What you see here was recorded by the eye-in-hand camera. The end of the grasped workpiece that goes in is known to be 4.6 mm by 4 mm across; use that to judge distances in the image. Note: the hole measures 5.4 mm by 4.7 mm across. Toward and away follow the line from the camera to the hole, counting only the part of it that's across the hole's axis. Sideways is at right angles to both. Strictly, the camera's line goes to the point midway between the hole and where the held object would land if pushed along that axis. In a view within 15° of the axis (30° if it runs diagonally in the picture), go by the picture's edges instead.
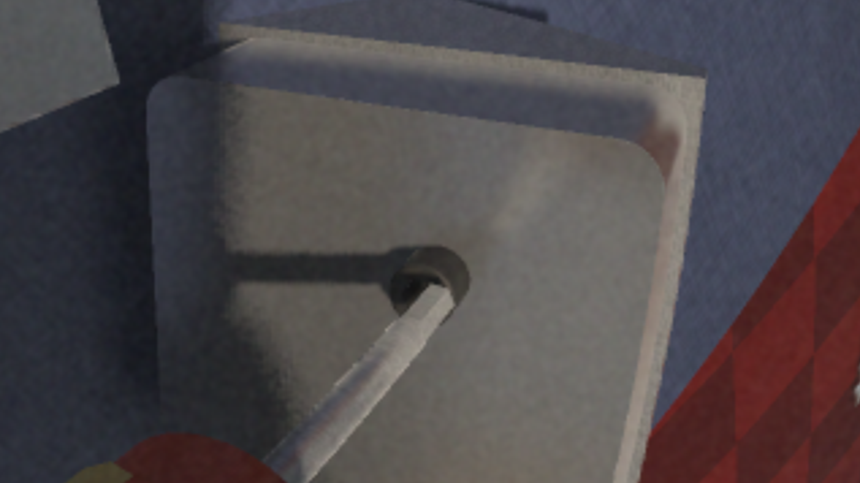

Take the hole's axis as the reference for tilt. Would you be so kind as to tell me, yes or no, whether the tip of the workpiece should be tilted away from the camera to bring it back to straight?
No
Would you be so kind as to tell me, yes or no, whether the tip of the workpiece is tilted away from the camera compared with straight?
Yes
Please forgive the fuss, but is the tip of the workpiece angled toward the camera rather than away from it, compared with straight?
No
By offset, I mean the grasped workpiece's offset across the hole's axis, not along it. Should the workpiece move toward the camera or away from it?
away
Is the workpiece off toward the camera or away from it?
toward
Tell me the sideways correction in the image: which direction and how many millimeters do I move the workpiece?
Left, 1.9 mm
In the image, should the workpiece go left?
Yes
